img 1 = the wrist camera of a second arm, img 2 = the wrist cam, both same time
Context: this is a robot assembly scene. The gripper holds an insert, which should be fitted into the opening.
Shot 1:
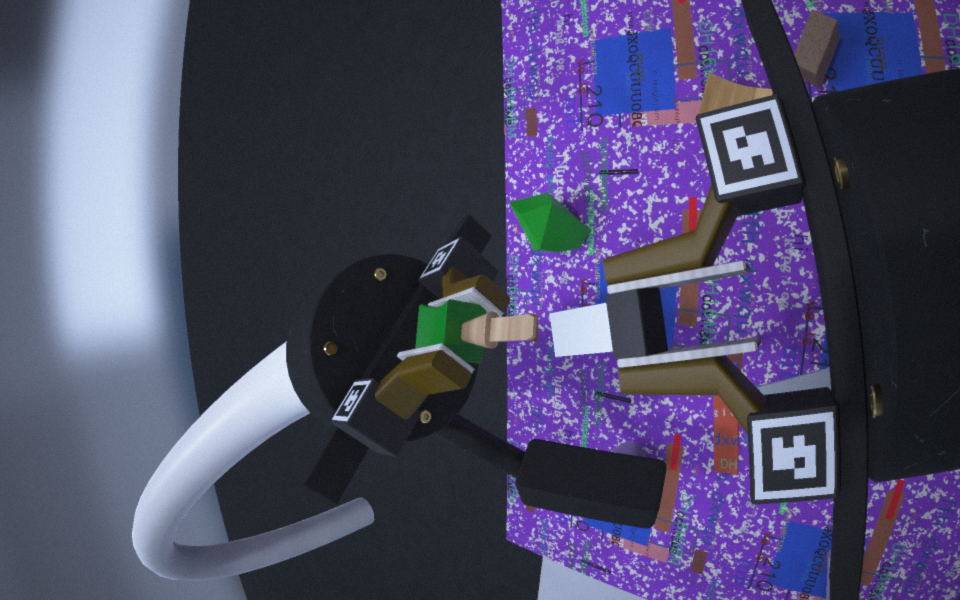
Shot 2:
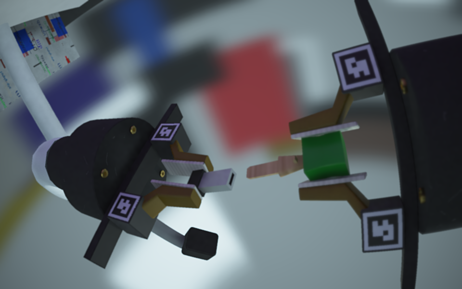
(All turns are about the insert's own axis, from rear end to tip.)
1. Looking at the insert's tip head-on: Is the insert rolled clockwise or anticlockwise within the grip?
Anticlockwise
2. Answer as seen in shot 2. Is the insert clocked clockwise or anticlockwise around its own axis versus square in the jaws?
Clockwise
